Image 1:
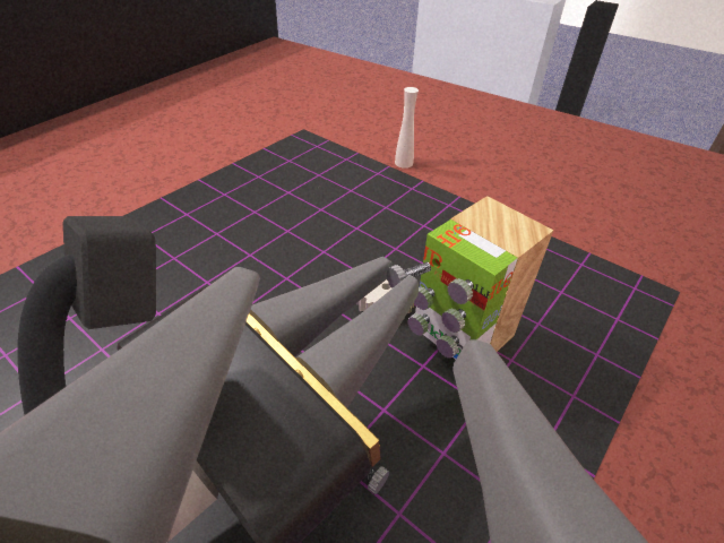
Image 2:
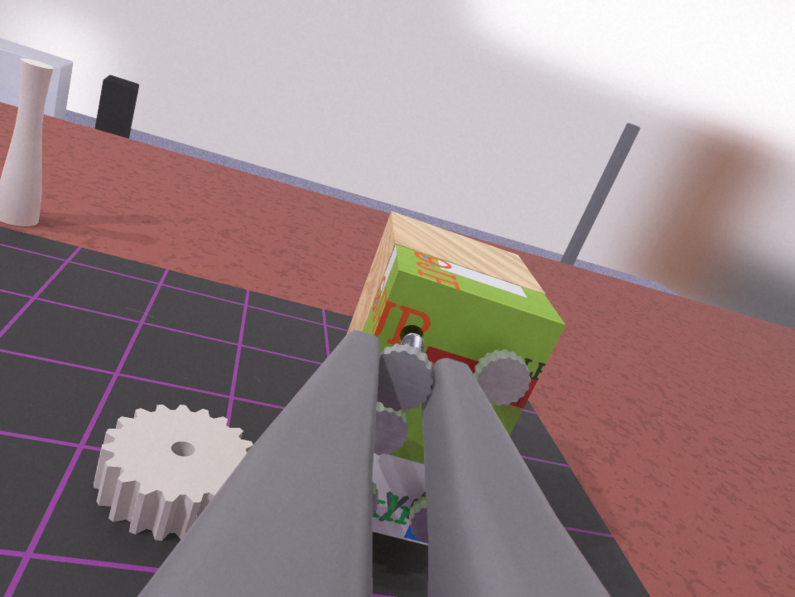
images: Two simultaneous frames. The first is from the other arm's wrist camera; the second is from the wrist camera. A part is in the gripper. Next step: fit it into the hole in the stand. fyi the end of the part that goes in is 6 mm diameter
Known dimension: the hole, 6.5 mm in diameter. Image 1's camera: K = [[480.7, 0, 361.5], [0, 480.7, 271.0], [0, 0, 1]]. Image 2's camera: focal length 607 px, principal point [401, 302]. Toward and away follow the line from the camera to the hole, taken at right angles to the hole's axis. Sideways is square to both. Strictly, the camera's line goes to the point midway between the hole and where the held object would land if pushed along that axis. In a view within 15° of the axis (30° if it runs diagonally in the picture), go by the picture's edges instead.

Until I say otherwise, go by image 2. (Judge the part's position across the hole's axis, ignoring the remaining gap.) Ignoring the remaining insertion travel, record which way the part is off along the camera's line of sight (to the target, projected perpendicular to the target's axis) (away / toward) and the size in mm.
Toward, 1.1 mm
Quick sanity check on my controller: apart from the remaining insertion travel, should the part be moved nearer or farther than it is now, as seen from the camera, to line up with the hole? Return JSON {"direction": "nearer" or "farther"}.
{"direction": "farther"}
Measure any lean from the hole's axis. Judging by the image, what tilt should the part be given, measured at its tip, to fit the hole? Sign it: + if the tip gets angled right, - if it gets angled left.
-9°
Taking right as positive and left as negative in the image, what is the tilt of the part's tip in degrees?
9°
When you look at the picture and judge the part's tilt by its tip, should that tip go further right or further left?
The tip should go further left.
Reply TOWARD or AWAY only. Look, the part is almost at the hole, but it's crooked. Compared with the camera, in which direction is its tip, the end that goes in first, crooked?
AWAY
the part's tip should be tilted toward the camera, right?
yes
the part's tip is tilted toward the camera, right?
no
